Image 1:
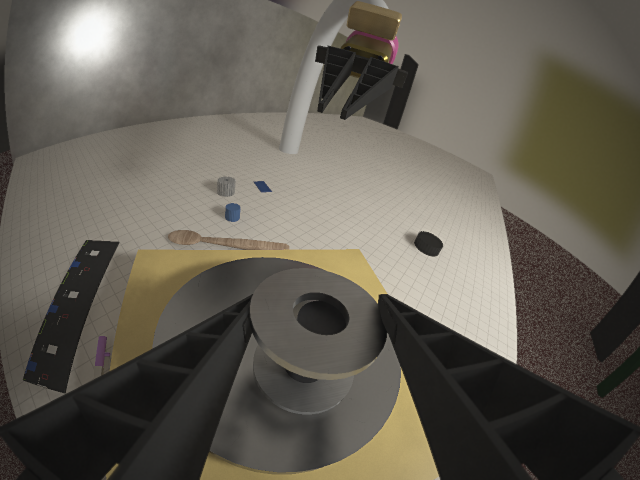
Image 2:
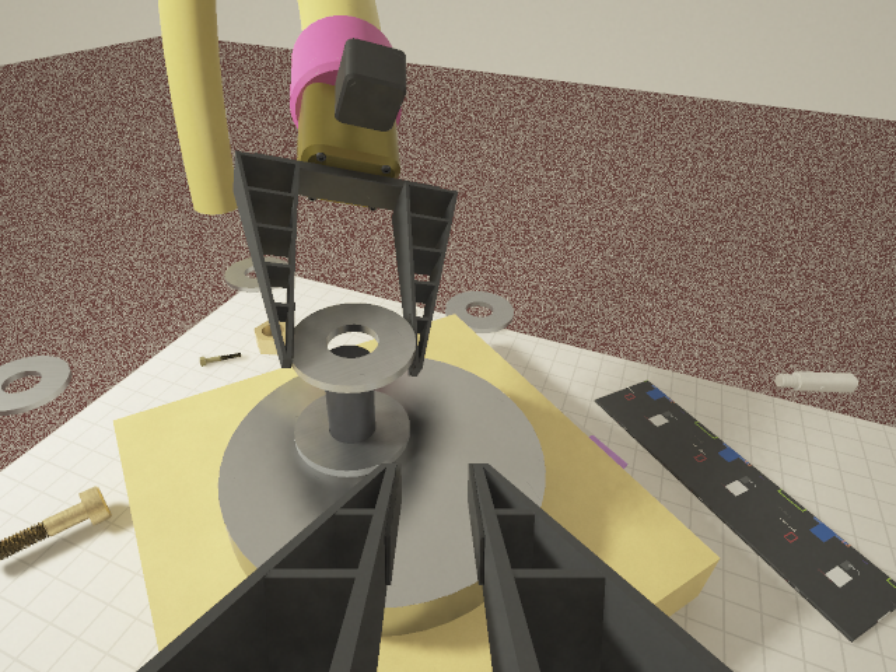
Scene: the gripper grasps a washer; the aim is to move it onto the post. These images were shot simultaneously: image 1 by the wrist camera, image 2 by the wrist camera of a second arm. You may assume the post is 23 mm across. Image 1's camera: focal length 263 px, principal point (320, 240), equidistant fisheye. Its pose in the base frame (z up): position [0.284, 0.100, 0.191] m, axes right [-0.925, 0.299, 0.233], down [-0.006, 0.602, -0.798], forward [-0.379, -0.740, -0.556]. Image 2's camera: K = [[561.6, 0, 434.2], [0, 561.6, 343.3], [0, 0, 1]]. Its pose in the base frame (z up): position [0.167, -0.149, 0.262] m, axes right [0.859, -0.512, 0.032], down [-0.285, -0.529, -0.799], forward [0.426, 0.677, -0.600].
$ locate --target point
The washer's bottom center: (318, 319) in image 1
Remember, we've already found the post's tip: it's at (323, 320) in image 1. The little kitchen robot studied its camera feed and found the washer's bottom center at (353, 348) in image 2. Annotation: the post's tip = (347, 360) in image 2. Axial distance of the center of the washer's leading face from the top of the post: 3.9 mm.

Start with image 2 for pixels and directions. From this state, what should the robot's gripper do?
Swing the washer's top 4.0° farther from the camera, pivoting on its bottom. Shift the washer 2.9 mm left and 3.3 mm closer to the camera. Then slide it straight on.
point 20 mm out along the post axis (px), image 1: (336, 289)
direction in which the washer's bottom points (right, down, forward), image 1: [-0.24, 0.83, 0.50]
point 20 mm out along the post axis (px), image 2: (344, 324)
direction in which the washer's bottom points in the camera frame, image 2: [-0.04, 0.76, 0.65]
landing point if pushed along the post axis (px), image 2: (353, 355)
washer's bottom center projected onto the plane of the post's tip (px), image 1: (316, 325)
